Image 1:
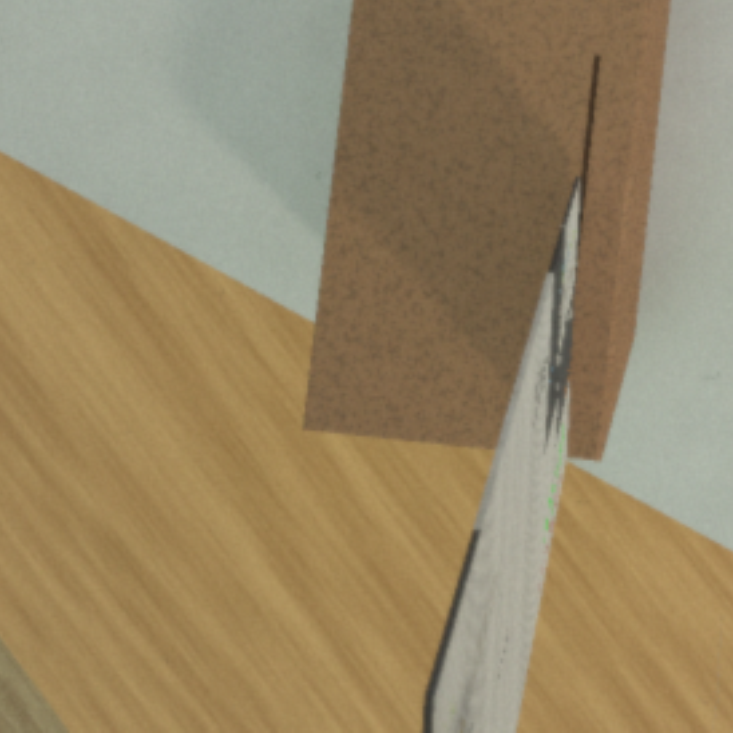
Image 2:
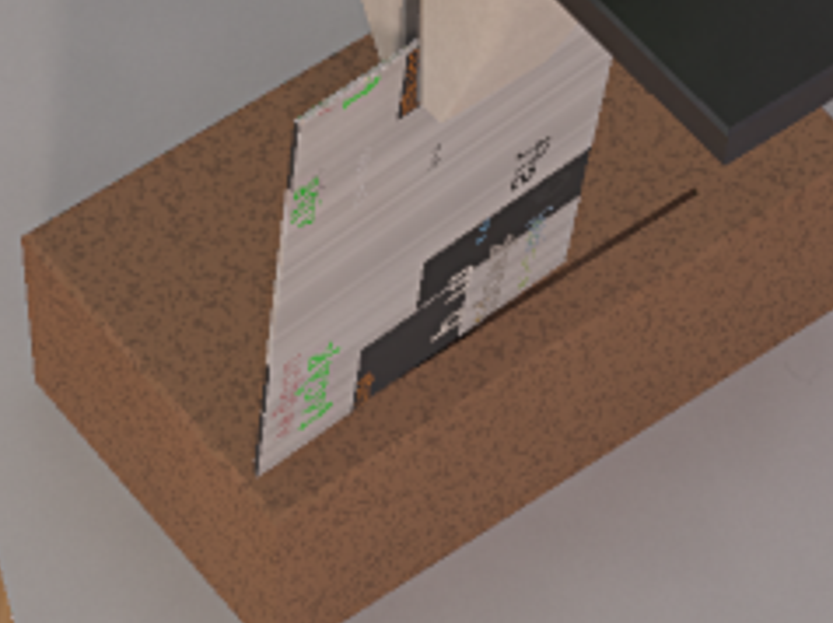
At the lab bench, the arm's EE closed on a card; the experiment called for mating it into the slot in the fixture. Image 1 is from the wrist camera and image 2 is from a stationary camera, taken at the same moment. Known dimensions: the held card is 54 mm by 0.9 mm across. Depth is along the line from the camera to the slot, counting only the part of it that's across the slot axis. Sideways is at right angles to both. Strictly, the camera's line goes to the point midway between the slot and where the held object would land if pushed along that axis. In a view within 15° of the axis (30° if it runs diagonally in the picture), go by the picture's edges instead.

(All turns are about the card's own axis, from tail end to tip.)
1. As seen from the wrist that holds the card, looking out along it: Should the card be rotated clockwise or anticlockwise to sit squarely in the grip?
clockwise
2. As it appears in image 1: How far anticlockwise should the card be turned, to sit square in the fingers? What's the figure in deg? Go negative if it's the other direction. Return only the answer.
-3
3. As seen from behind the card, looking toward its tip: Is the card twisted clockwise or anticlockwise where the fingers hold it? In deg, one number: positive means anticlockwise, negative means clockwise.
3
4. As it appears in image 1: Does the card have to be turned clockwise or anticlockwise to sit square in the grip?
clockwise
